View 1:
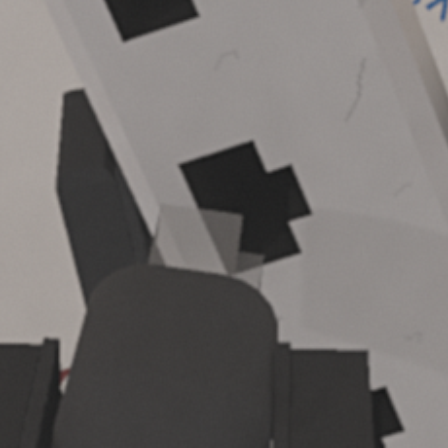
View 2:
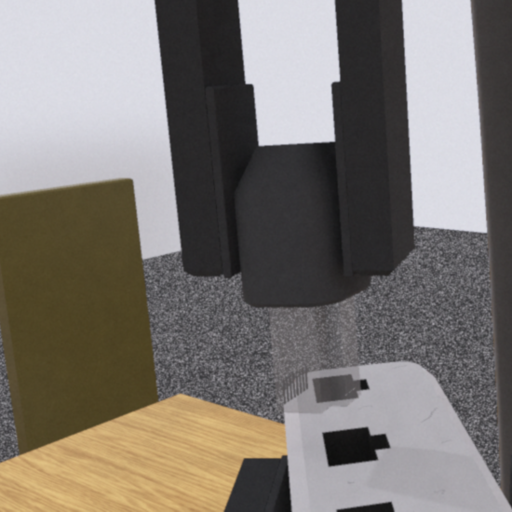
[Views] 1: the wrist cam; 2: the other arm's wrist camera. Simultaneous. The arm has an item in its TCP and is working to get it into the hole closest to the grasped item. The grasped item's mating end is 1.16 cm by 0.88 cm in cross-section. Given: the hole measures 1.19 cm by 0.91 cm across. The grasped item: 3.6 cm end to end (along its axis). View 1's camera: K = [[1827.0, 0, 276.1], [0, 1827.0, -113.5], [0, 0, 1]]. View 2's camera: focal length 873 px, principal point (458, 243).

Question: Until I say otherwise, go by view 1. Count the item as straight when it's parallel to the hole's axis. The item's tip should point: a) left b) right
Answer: a
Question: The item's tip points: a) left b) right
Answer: b
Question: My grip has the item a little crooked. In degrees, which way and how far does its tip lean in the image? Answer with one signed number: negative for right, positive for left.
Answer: -2°
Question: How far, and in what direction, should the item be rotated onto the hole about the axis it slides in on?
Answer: 29 degrees counterclockwise
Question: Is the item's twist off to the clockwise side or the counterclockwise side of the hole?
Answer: clockwise
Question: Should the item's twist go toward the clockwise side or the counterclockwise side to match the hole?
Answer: counterclockwise
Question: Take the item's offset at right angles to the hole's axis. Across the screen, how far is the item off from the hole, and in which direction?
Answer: 4 mm to the left
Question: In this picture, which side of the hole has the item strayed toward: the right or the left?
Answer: It has strayed toward the left.
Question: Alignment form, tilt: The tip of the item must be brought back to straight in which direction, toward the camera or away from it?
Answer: The tip must be brought back 4° toward the camera.
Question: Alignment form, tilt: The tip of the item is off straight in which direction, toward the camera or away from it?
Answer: The tip is off straight by 4° away from the camera.
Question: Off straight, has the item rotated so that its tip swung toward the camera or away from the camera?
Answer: Away from the camera
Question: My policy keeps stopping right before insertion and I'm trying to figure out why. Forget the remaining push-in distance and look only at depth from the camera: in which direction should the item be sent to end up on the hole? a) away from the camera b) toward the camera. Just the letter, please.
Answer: b
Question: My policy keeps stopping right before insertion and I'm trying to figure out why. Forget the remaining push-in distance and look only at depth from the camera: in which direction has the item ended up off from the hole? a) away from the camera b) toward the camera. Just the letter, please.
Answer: a
